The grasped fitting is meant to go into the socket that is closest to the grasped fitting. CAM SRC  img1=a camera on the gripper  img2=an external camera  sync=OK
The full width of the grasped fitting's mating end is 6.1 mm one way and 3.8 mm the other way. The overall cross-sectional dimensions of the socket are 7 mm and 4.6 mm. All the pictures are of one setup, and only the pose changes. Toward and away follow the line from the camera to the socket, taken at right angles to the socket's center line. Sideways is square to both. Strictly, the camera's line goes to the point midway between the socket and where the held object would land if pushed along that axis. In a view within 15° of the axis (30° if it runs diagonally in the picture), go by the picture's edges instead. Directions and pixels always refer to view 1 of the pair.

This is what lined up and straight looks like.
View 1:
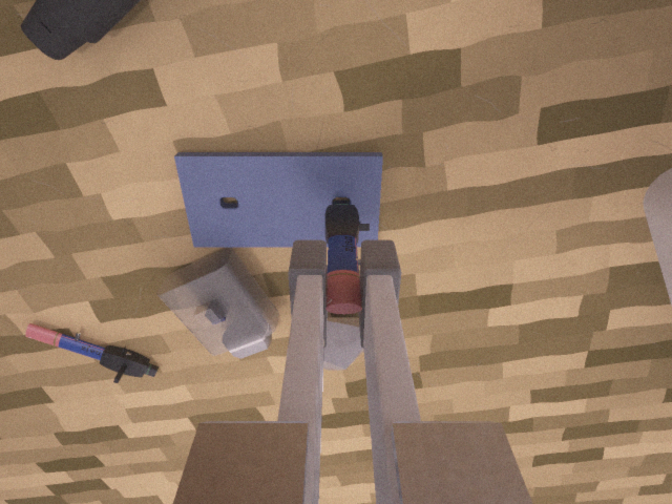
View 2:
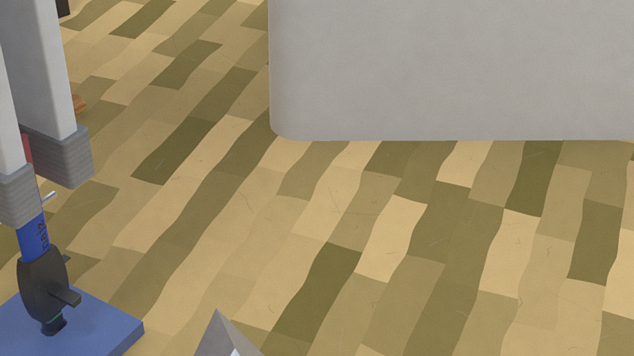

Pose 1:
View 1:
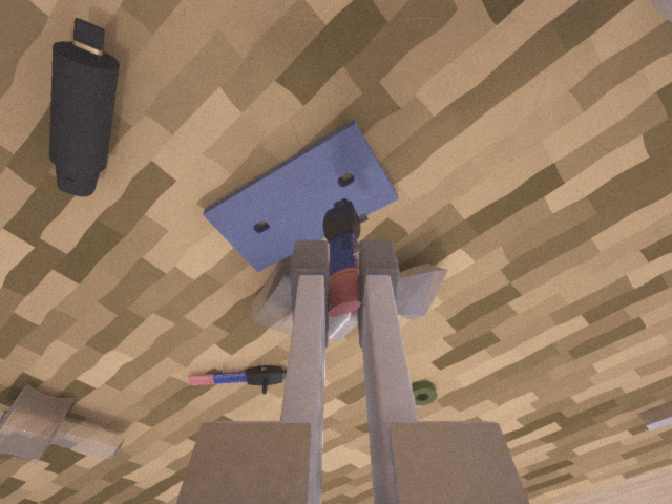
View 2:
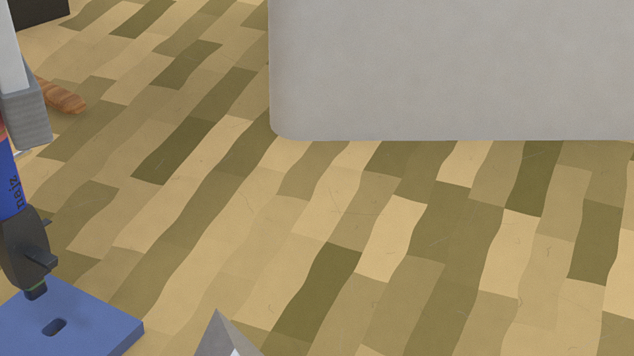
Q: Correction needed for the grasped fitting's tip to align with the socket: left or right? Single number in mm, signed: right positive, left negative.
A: 2.8
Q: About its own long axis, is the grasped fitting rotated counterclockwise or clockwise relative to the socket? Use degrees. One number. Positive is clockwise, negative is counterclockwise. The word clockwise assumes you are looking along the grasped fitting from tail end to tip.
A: 5
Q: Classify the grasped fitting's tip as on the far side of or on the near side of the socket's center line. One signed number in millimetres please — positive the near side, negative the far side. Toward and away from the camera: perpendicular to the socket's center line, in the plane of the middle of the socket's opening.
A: -1.7
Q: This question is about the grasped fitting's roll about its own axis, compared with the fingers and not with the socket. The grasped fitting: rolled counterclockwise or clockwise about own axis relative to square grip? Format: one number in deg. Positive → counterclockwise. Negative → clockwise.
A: 26
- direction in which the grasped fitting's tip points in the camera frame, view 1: [0.00, -0.53, 0.85]

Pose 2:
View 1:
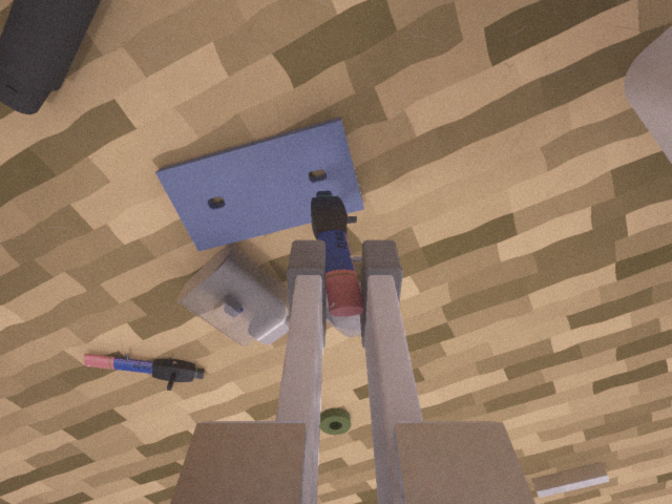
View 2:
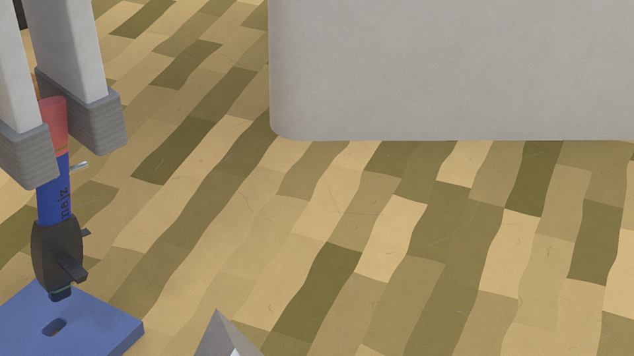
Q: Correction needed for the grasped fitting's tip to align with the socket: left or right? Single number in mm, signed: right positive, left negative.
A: -2.7
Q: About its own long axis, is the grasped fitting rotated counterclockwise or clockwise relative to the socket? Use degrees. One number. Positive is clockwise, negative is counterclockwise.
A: 15
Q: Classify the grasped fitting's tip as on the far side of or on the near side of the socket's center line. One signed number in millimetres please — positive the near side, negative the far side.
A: -2.6
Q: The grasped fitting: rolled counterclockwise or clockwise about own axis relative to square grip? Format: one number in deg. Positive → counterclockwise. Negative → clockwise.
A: 0
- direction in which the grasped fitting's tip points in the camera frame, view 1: [-0.12, -0.59, 0.80]

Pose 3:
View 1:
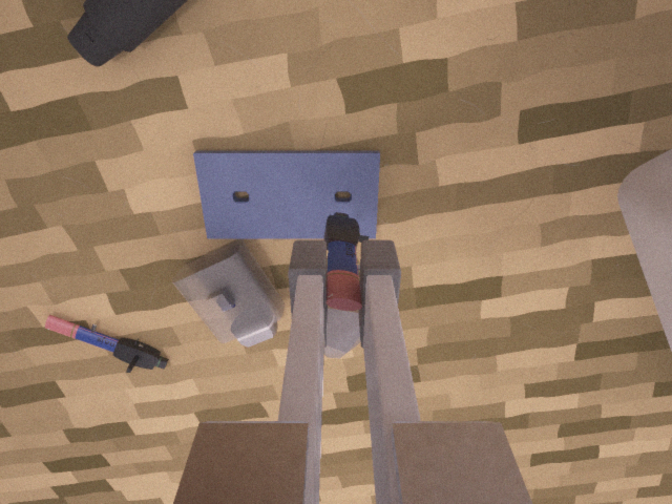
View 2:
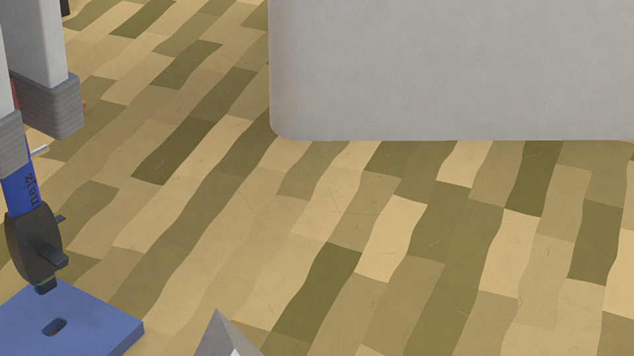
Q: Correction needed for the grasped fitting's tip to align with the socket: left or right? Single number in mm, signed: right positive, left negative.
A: 1.1
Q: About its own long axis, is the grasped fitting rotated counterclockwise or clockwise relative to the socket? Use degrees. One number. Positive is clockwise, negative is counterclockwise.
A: 9
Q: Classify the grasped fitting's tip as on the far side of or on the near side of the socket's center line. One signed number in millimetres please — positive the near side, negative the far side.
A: -2.0
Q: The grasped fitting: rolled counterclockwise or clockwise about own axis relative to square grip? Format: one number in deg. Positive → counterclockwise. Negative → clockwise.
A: -9
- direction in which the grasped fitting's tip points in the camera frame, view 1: [0.00, -0.43, 0.90]

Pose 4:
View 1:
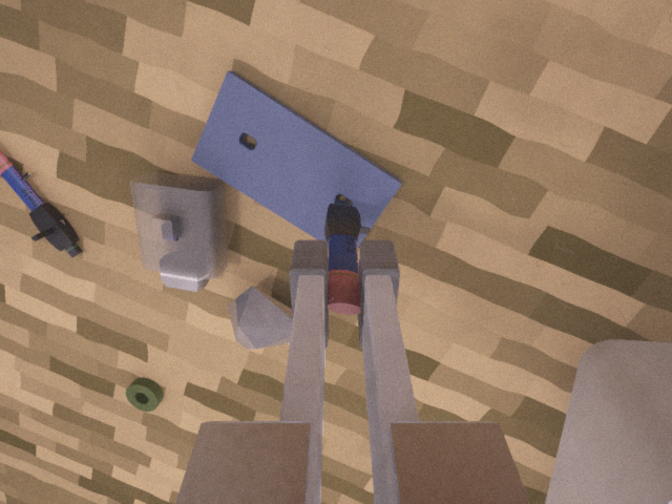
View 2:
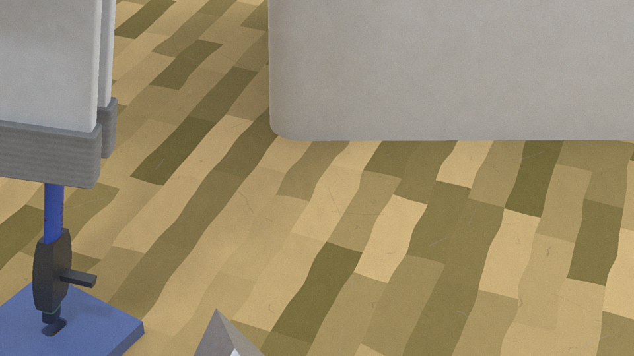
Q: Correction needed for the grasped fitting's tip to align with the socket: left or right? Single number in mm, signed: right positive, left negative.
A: 0.0
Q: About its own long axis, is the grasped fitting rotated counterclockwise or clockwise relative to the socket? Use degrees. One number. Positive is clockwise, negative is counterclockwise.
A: -21
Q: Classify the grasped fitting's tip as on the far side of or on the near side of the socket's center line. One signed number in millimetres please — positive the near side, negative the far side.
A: 0.3
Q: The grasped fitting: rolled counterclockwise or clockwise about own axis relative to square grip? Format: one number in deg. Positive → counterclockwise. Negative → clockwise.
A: -9
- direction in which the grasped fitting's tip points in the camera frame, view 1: [0.00, -0.53, 0.85]

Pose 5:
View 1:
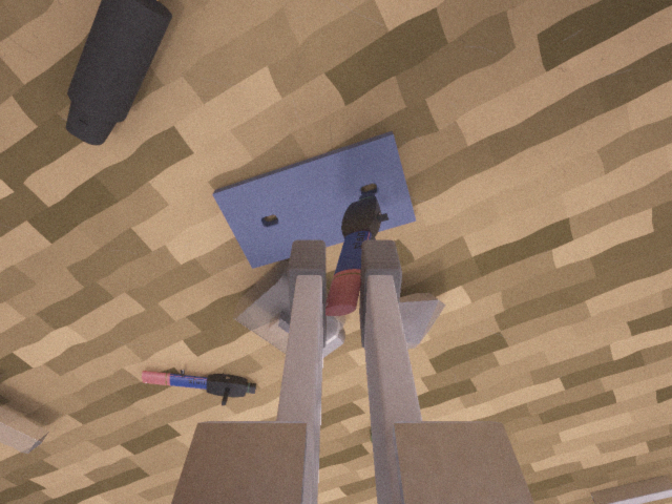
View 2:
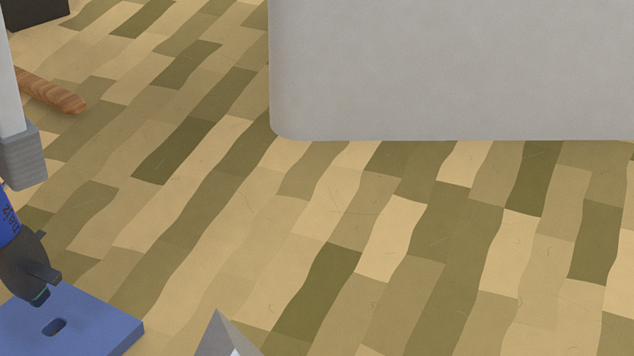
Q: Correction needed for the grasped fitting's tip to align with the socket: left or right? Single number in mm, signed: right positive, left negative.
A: 1.1
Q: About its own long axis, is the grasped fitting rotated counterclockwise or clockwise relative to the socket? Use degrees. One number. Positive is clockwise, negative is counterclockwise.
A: -3
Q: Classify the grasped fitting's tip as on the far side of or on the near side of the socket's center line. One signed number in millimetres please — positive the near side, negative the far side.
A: 1.7
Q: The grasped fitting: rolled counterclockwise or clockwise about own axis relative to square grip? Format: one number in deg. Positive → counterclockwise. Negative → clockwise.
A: 22
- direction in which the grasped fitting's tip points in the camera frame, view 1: [0.18, -0.57, 0.80]
